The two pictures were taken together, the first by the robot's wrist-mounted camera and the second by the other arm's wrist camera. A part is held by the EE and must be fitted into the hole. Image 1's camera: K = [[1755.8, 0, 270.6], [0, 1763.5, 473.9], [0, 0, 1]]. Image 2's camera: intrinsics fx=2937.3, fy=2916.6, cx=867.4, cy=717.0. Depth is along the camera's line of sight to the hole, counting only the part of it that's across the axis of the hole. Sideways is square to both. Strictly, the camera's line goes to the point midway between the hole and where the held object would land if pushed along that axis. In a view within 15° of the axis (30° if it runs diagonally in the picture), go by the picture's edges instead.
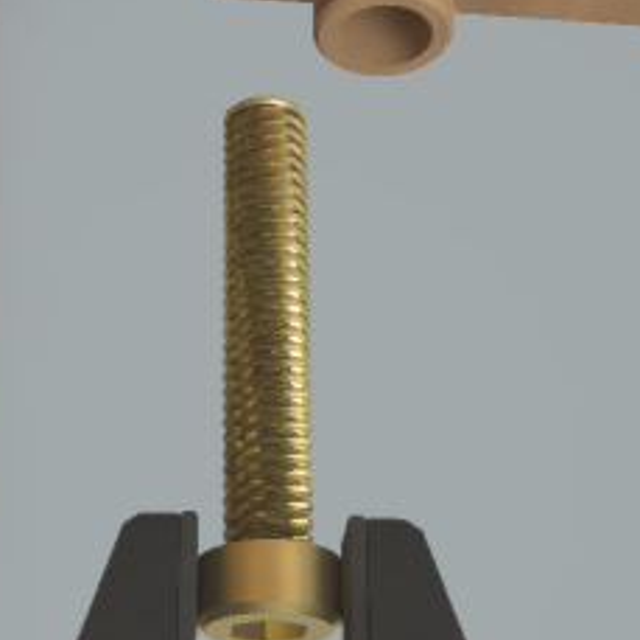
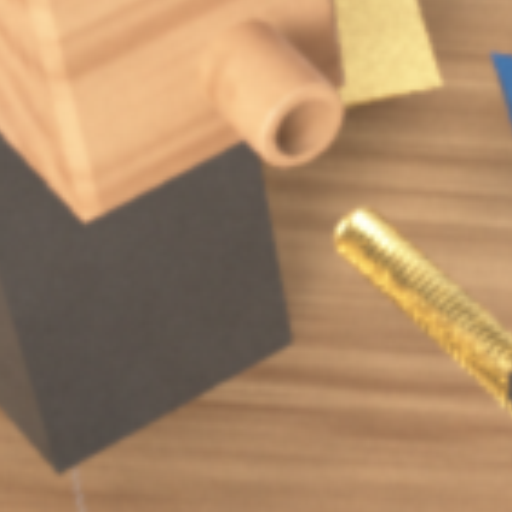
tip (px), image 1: x=265, y=118
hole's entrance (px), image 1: x=383, y=36
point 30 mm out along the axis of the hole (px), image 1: x=396, y=411
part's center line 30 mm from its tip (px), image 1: x=268, y=521
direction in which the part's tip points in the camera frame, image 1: [-0.01, -0.93, 0.36]
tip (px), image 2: x=355, y=229
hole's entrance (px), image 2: x=303, y=127
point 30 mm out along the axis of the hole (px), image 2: x=478, y=301
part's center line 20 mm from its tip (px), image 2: x=476, y=340
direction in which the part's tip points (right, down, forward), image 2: [-0.68, -0.63, 0.38]
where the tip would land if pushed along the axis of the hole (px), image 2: x=312, y=186
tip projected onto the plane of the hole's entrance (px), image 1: x=264, y=27

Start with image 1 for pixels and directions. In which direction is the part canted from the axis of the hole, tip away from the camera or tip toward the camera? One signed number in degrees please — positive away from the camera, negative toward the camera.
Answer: -2

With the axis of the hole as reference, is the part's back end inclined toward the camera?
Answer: no

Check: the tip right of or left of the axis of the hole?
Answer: left

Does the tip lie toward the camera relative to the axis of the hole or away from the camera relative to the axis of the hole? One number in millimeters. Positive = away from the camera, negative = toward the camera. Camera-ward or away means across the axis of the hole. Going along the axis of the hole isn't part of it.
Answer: -1.4

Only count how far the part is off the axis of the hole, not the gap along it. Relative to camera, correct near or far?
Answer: Far
